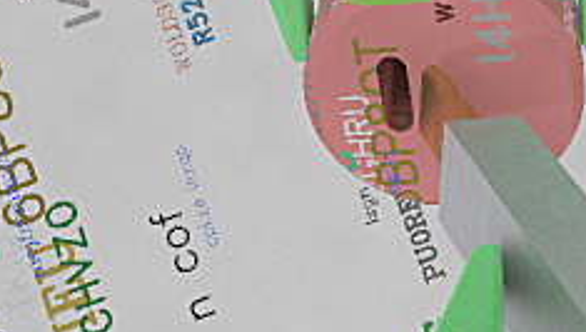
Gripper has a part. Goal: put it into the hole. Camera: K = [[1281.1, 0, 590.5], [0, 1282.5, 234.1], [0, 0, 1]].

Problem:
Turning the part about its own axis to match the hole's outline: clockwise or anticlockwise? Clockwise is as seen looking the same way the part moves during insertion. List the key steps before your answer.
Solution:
Across its leading end, its midline runs from (420, 102) to (441, 100)
Matched to the hole, that would run from (420, 103) to (440, 98)
So it's rolled about 11° clockwise
Answer: Anticlockwise
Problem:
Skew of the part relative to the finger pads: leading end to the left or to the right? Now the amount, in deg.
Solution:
21 degrees left
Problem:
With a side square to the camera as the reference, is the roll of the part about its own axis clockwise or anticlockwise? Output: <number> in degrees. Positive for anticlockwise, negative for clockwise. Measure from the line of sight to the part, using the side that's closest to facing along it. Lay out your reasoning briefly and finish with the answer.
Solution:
Across its leading end, its midline runs from (420, 102) to (441, 100)
Square to the camera, that would run from (421, 107) to (439, 94)
So it's rolled about 35° clockwise
Answer: -35
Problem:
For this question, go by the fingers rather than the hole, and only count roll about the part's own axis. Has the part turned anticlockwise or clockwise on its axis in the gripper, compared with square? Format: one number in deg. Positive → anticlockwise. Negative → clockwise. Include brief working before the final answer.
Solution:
Across its leading end, its midline runs from (420, 102) to (441, 100)
Square in the fingers, that would run from (420, 103) to (440, 98)
So it's rolled about 10° clockwise
Answer: -10
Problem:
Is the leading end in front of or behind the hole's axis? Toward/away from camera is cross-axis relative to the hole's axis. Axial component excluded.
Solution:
In front
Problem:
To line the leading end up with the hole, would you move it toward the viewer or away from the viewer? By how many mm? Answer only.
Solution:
1.9 mm away
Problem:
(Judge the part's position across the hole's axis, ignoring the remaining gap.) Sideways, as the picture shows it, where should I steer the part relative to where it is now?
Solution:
Further left
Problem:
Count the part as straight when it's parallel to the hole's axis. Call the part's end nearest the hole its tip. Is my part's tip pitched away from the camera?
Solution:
Yes.
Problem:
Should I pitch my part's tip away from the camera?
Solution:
No.
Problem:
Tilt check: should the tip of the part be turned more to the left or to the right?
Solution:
right
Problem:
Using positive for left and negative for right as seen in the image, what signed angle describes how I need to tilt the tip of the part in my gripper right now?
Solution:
-20°
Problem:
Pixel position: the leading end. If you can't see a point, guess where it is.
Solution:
(430, 101)
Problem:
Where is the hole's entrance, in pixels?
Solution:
(395, 95)
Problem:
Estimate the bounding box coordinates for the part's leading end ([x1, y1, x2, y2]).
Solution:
[418, 65, 442, 135]
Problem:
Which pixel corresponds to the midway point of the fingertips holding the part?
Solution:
(571, 256)
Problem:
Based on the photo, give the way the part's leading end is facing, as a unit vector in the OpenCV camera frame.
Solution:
[-0.41, -0.52, 0.75]
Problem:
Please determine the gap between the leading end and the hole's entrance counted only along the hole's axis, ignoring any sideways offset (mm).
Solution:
3.5
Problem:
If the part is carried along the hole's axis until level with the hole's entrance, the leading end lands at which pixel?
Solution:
(431, 88)
